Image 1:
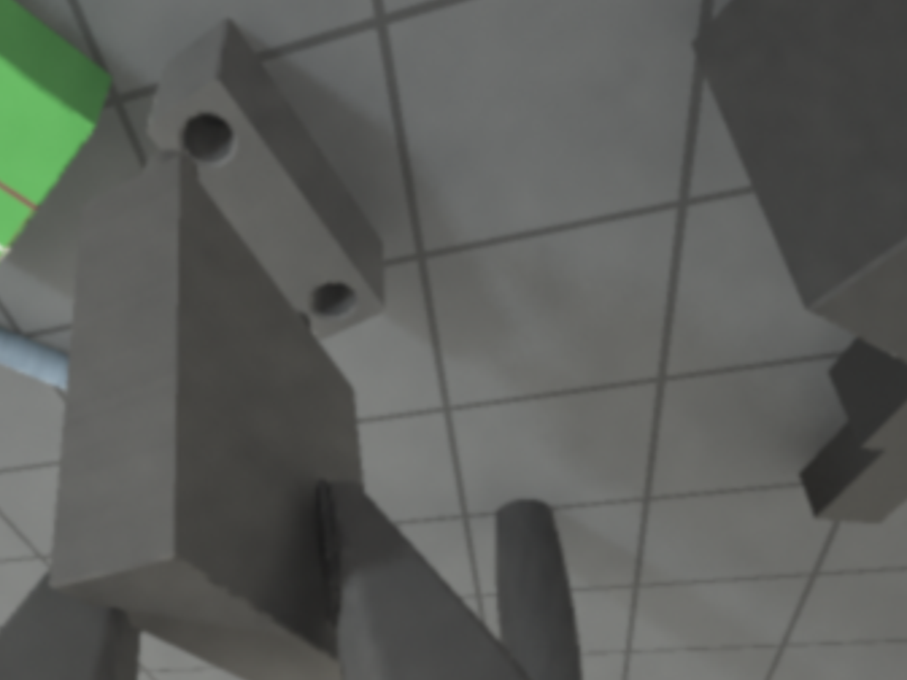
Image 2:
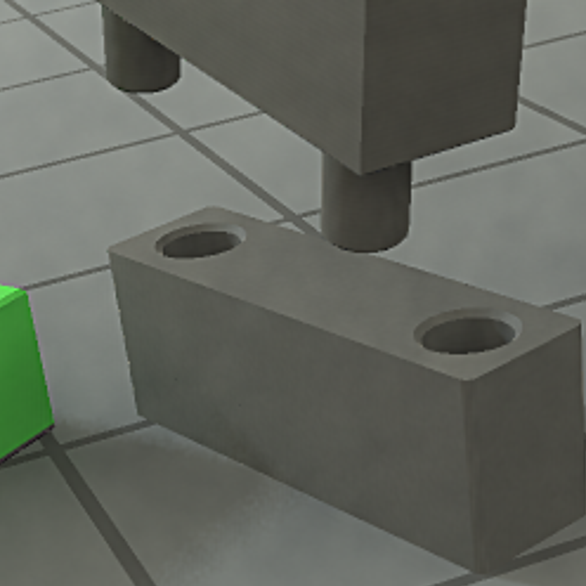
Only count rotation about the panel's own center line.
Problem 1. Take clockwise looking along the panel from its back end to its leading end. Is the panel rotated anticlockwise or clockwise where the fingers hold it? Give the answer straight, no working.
anticlockwise
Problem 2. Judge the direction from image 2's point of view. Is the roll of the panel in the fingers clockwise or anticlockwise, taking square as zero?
anticlockwise
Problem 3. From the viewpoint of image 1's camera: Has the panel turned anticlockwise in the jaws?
yes
